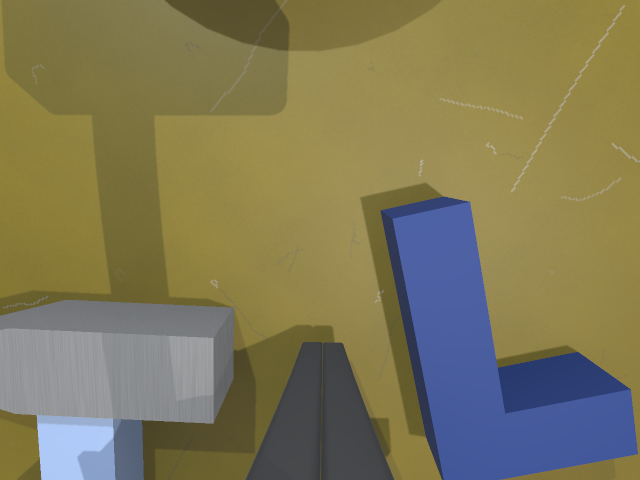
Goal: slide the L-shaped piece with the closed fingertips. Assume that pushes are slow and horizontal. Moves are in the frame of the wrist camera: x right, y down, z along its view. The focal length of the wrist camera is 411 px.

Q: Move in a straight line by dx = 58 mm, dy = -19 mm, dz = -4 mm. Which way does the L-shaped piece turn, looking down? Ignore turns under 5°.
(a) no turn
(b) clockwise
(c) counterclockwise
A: b
